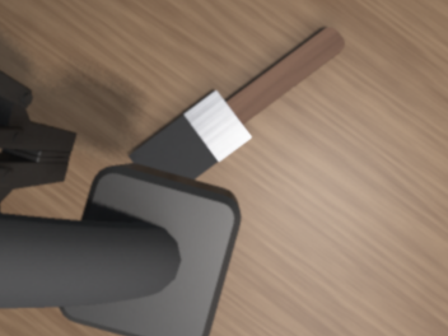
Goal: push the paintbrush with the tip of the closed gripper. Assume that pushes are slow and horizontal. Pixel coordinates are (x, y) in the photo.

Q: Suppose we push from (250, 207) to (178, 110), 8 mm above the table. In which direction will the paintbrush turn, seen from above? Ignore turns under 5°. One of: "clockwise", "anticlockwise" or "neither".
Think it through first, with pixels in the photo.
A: In the photo, it goes mostly up.
The center of mass is at (229, 117).
The push's line passes left of the center of mass.
Pushing up, left of the center of mass, turns it clockwise.
Answer: clockwise
